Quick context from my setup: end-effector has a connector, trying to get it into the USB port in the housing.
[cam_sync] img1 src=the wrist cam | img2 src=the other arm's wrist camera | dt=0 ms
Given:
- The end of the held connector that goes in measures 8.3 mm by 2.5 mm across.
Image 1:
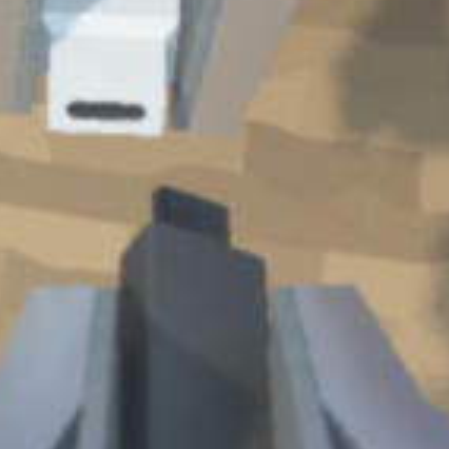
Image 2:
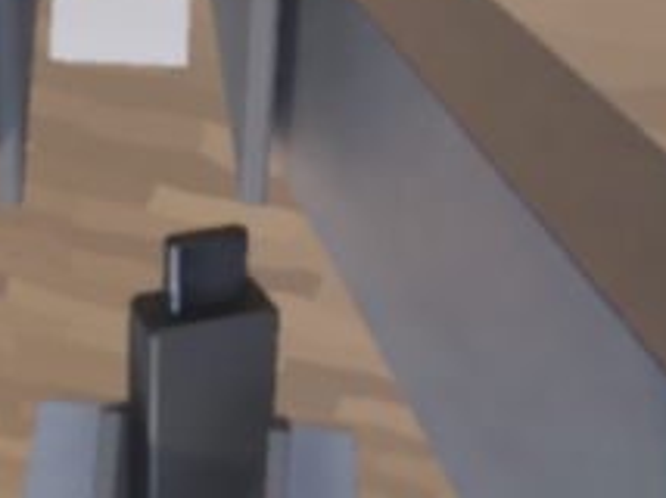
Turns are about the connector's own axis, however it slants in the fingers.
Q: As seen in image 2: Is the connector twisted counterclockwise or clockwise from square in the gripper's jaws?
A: counterclockwise
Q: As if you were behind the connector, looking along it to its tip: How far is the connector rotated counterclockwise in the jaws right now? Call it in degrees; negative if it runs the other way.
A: -28
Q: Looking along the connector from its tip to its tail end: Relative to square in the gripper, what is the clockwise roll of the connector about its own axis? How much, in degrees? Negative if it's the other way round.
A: -28
